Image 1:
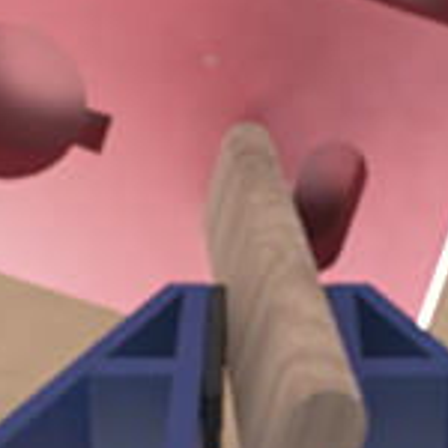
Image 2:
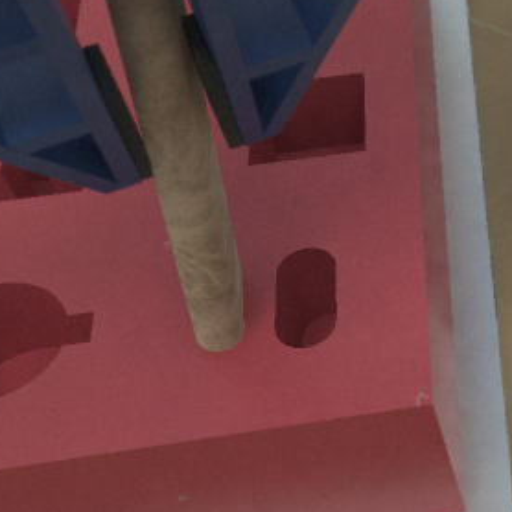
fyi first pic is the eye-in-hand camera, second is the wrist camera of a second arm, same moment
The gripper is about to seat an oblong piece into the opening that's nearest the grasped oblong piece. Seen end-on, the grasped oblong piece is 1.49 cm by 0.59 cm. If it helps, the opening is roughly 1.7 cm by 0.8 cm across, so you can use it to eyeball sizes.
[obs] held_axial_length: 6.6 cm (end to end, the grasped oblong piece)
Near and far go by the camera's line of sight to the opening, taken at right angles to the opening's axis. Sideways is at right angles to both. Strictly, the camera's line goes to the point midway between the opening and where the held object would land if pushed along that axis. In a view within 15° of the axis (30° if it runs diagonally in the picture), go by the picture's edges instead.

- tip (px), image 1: [236, 181]
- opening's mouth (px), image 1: [322, 208]
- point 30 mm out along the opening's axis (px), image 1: [330, 286]
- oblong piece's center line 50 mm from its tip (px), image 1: [285, 380]
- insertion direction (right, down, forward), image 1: [0.01, -0.12, 0.99]
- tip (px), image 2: [219, 304]
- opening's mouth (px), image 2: [306, 296]
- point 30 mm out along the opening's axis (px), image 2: [244, 140]
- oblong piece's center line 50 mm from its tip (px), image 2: [154, 29]
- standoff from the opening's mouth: 0.9 mm
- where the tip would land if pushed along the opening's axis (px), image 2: [221, 308]
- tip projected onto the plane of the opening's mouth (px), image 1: [236, 179]

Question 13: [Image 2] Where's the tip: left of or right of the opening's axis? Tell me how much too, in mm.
left, 10.4 mm

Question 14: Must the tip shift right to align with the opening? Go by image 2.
yes

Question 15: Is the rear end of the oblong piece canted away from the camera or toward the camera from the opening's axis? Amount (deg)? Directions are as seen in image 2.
toward, 6°

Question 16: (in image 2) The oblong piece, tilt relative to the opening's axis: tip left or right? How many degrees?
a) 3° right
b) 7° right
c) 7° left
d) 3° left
c

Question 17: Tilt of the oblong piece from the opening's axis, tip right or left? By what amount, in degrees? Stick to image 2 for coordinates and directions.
left, 7°

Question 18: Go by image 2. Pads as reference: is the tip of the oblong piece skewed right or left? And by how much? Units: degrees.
left, 6°

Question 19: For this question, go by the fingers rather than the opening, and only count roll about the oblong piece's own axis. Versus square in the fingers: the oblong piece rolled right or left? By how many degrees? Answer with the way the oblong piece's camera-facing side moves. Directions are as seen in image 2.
left, 17°
